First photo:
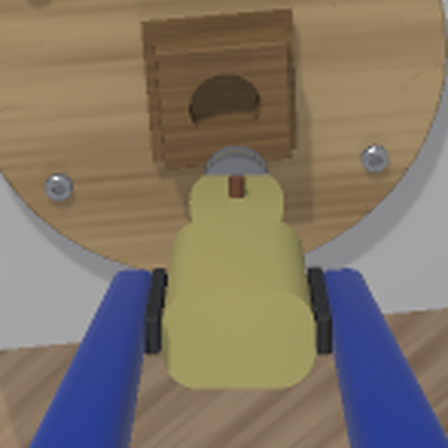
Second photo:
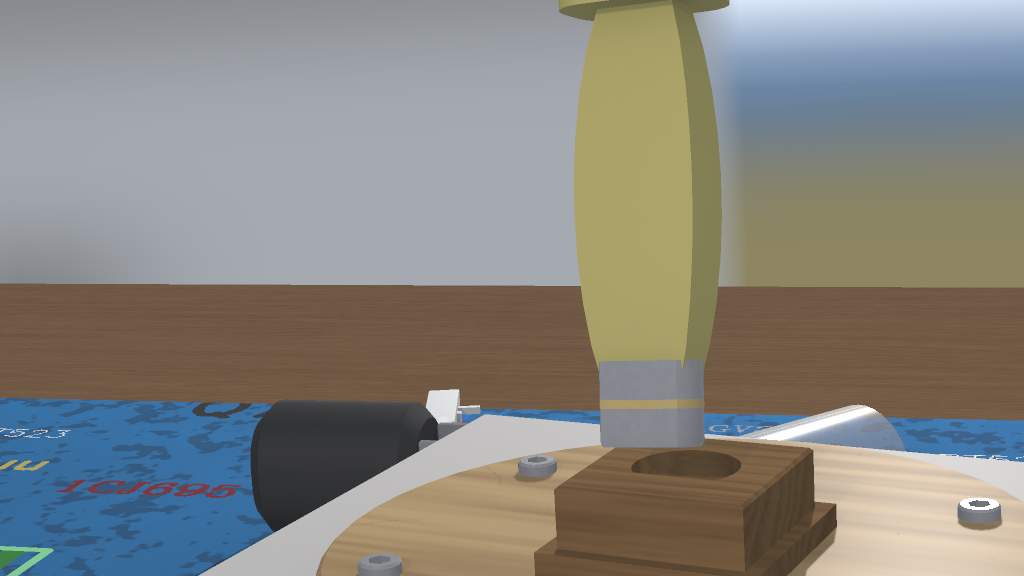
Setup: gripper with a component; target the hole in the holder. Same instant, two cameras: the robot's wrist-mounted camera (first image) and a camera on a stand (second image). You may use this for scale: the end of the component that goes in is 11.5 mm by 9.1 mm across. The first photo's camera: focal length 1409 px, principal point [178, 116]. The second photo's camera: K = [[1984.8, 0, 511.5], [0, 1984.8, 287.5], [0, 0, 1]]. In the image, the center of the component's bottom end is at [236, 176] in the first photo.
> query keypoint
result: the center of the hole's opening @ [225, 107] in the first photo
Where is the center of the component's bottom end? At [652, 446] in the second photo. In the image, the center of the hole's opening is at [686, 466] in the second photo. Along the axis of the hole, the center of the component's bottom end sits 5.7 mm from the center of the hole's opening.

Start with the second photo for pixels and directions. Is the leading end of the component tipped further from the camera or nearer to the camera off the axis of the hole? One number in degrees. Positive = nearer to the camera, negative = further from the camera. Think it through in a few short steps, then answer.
If it were straight, the component would be seen about 73° from end-on
It's seen about 88° from end-on
Its tail end leans 88 - 73 = 15° further from the camera, so its leading end points nearer to the camera
Answer: +15

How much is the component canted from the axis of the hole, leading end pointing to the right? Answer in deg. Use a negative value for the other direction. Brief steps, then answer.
Leading end at [652, 446]
30 mm back along its center line: [647, 176]
If it were straight, that would be at [640, 178]
The difference has a component of 5.9 px to the right
At about 9.16 px/mm, that's 5.9 / 9.16 = 0.6 mm
Its tail end leans asin(0.6 / 30) = 1° that way, so its leading end points to the left
Answer: -1

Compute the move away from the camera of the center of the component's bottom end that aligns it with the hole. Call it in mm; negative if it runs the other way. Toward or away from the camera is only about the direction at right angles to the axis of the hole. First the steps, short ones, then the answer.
The second photo: leading end at [652, 446], hole at [686, 466]
The first photo: leading end at [236, 176], hole at [225, 107]
Let g be the gap along the axis, d the offset away from the second photo's camera, and s the offset to the right in the second photo
s ≈ -3.7 mm
In the second photo it looks 2.3 mm out along the axis: 0.95 g + 0.3 d = 2.3
In the first photo it looks 12.4 mm out along the axis: 0.43 g - 0.87 d - 0.24 s = 12.4
Solving: g = 5.7 mm, d = -10.4 mm
Answer: +10.4

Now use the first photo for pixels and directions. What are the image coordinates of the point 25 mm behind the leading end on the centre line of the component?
[236, 216]

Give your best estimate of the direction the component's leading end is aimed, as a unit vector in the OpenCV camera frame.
[0.04, -0.21, 0.98]

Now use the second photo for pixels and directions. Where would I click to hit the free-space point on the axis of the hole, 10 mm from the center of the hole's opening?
[682, 383]

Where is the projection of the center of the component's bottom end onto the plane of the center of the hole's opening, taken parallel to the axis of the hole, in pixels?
[654, 495]

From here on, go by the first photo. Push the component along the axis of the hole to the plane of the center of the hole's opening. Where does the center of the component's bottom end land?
[233, 162]

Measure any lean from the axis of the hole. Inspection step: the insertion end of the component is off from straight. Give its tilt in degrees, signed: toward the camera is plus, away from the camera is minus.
-14°

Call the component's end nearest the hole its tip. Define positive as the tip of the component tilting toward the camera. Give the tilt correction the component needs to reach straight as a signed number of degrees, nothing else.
14
